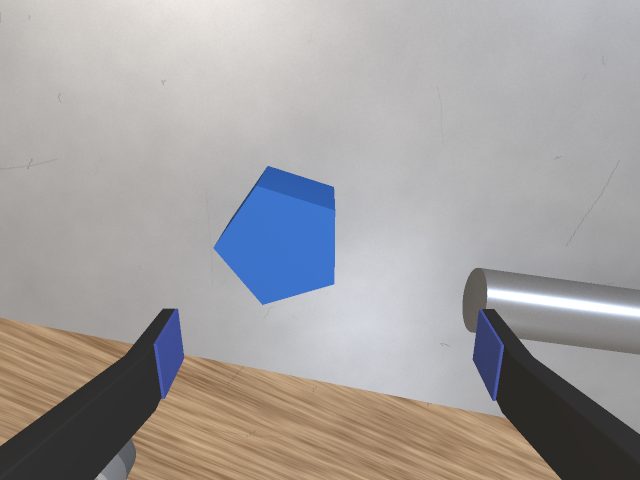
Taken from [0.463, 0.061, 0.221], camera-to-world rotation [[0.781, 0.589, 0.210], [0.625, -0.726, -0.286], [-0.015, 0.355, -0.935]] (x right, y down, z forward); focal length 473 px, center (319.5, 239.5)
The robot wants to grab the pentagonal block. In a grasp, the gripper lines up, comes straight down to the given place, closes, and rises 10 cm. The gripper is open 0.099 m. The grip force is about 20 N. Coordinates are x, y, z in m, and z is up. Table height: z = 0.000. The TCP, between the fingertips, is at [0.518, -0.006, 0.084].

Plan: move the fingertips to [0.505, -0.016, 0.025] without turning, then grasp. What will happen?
It's held firmly, and lifts cleanly.

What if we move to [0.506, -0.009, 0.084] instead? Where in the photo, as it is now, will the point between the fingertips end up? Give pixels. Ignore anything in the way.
[297, 321]

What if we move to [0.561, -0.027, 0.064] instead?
[378, 401]

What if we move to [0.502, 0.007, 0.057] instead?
[318, 249]

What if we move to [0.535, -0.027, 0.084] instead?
[328, 400]
